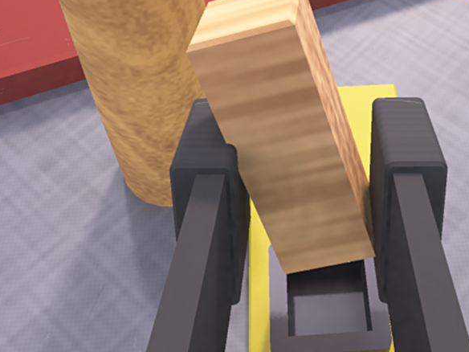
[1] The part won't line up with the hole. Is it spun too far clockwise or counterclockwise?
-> It's spun 3° too far clockwise.
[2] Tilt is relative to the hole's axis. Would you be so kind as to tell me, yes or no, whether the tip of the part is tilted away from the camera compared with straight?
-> No
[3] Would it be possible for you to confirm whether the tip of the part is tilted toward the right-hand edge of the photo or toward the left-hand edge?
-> It is tilted toward the right-hand edge.
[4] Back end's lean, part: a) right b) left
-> b
